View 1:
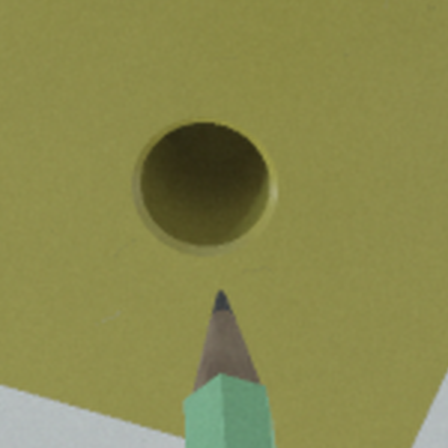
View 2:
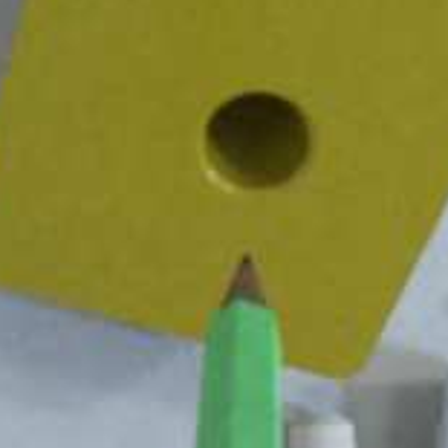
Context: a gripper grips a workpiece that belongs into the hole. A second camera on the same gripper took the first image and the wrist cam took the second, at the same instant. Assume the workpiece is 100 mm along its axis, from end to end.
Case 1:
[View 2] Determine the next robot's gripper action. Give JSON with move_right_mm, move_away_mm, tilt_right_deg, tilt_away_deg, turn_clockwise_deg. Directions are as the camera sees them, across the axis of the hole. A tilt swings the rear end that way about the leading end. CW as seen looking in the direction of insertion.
{"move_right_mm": 2.6, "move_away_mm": -0.4, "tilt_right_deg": 2, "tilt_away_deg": 7, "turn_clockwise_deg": 0}
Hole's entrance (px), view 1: (205, 188)
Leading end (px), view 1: (221, 293)
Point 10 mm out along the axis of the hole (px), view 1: (202, 220)
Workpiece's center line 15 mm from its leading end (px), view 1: (226, 377)
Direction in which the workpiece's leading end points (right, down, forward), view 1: [-0.07, -0.62, 0.78]
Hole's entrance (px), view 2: (256, 144)
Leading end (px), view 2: (246, 257)
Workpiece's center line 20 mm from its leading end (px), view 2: (243, 331)
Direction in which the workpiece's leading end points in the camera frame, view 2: [0.04, -0.44, 0.90]
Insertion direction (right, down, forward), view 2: [-0.02, -0.53, 0.85]
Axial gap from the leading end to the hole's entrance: 3.14 cm
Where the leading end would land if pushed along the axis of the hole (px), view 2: (239, 149)
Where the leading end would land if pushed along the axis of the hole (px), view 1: (226, 183)
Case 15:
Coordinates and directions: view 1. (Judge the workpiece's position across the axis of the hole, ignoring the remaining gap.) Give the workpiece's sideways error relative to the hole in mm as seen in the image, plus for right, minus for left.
+2.5 mm
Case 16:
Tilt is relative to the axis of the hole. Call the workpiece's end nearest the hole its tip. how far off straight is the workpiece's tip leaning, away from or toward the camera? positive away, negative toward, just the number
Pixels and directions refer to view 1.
-6°
